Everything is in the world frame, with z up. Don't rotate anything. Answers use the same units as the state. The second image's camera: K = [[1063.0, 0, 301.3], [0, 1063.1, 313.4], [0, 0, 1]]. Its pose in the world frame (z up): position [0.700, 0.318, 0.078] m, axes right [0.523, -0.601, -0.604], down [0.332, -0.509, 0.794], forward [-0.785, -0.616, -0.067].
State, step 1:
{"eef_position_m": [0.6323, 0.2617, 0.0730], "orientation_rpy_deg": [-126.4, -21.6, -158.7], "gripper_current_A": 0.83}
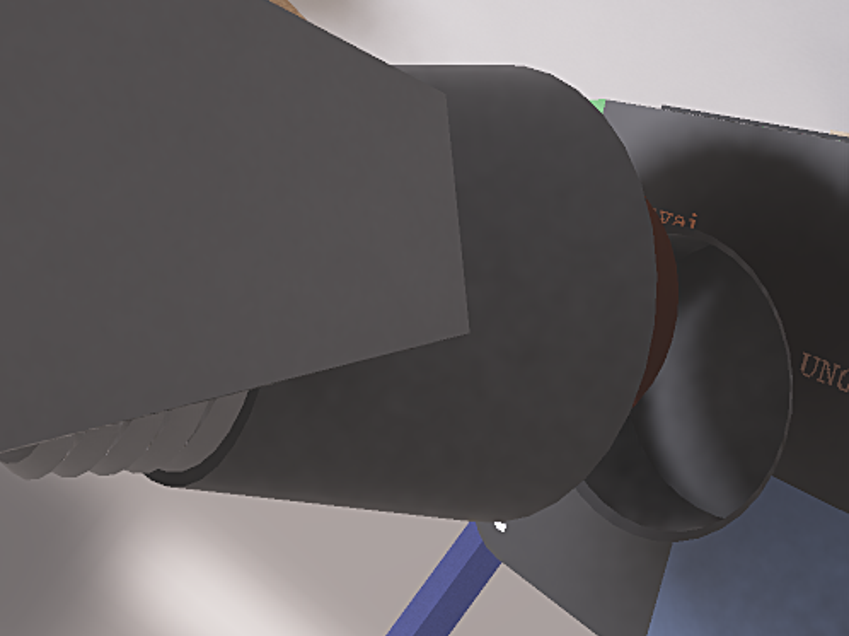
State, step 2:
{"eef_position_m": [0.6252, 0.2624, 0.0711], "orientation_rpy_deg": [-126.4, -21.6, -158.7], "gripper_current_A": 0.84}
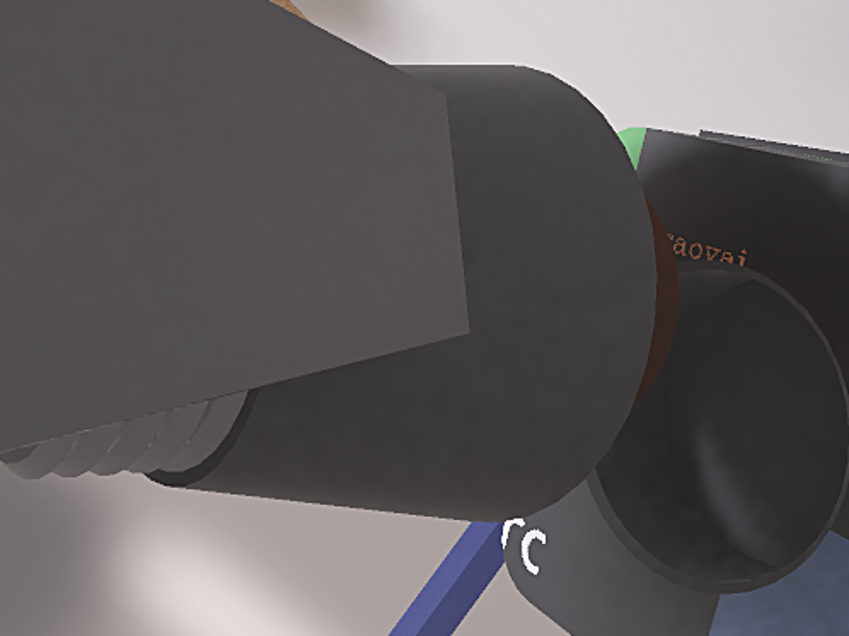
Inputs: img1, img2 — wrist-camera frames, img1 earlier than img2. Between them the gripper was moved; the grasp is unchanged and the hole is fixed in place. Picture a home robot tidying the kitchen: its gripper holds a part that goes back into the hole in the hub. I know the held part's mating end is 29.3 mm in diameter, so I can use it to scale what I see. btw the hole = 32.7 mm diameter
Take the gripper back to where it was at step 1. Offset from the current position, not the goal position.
[0.0071, -0.0007, 0.0019]
